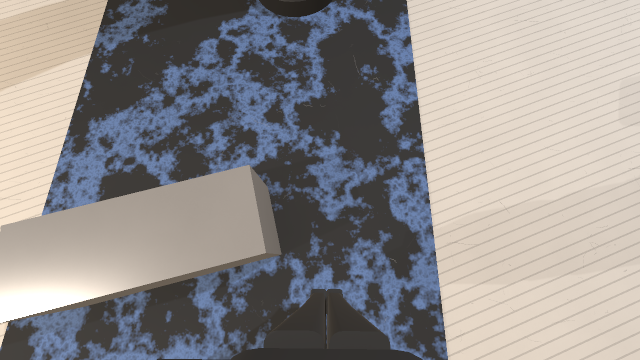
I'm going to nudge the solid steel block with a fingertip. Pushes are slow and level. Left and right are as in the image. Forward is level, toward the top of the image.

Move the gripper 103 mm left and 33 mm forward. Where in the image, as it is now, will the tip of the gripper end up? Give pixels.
(169, 249)

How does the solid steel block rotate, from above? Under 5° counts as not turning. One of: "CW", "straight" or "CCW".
CCW

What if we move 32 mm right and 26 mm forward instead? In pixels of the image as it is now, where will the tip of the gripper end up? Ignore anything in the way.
(376, 258)

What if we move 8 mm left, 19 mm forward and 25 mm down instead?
(314, 269)

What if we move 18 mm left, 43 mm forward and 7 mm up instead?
(297, 231)

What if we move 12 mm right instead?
(346, 303)
